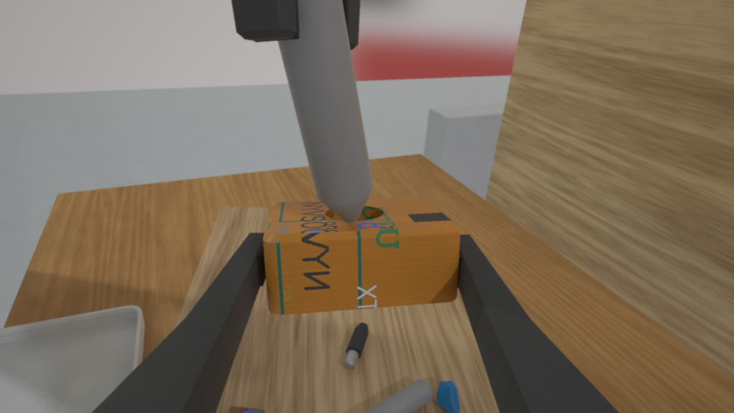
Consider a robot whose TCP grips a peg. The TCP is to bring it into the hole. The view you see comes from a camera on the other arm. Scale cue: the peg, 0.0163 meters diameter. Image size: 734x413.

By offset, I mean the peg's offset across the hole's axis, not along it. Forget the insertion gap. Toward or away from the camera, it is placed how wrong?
Too much toward the camera
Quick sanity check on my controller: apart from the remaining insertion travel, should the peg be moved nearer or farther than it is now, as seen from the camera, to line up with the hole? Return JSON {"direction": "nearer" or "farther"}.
{"direction": "farther"}
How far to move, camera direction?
10.9 mm away from the camera.
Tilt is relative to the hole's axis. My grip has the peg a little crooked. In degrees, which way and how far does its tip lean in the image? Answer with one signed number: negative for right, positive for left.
-9°
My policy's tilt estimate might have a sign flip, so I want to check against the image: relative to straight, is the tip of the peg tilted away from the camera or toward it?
The tip is tilted away from the camera.
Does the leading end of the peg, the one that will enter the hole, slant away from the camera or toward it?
away
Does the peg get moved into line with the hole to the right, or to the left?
right
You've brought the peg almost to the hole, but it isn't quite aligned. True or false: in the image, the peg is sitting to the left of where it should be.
True
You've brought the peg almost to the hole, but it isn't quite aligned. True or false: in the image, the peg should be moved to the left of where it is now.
False
